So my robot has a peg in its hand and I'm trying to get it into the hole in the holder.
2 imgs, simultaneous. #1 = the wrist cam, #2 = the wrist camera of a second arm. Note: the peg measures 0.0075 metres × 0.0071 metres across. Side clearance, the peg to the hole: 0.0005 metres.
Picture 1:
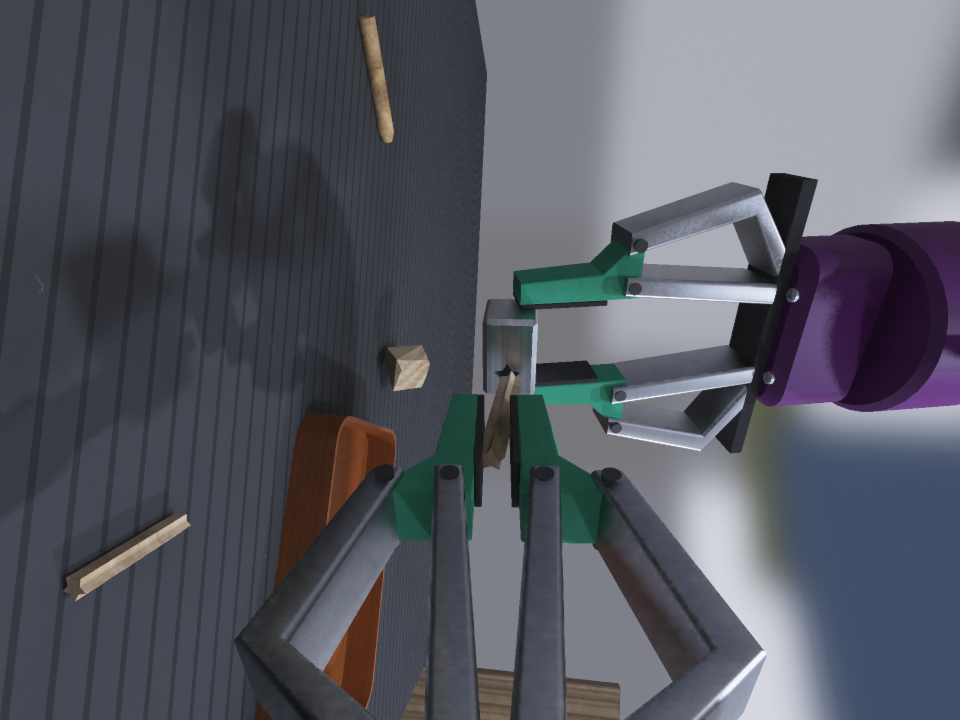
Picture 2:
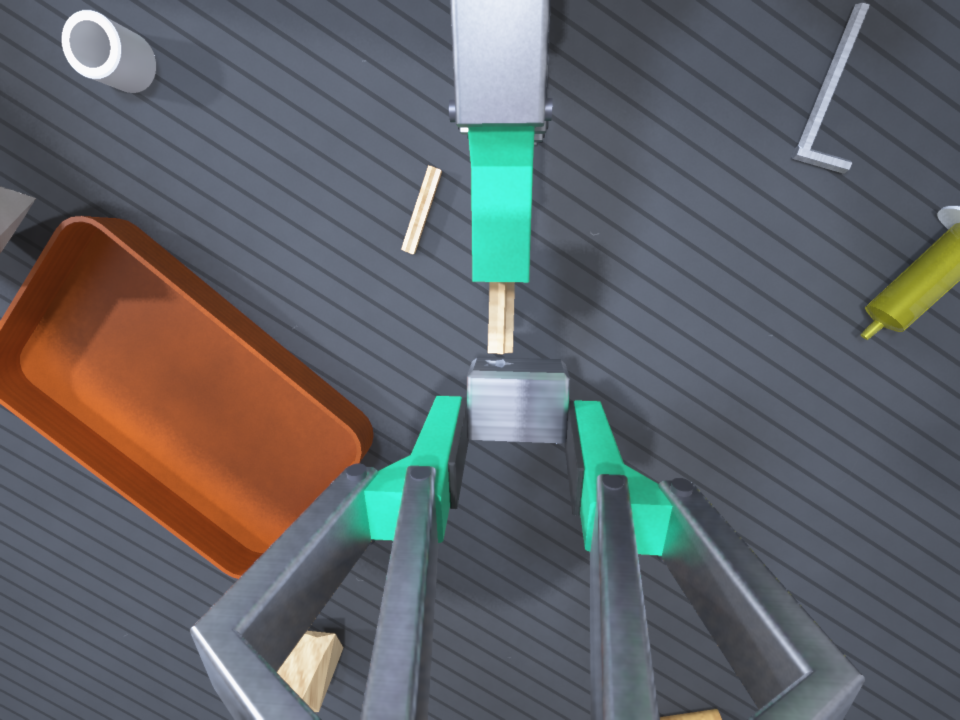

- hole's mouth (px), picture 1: (506,376)
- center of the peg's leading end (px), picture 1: (511,380)
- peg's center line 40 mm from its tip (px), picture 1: (493,450)
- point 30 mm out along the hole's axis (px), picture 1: (502,424)
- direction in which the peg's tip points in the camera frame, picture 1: [0.18, -0.45, 0.88]
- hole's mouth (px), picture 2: (497,363)
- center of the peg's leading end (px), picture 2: (499,352)
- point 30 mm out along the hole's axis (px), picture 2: (499,262)
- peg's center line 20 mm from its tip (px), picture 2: (501,283)
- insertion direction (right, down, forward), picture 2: [-0.01, 0.96, 0.26]
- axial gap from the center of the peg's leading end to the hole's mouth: 4.0 mm
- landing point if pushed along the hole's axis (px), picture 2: (499,364)
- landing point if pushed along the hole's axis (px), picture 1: (511,374)

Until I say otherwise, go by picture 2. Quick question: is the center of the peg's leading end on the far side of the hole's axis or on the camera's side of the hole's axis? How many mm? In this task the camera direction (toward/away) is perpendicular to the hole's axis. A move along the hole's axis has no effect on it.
camera's side, 1.7 mm

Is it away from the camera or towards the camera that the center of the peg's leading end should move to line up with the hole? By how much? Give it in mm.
away, 1.7 mm

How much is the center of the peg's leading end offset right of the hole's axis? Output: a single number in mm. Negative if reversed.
0.4

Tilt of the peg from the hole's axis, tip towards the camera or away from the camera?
towards

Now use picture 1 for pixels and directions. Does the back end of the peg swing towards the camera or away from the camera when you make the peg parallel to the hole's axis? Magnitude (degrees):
0 deg
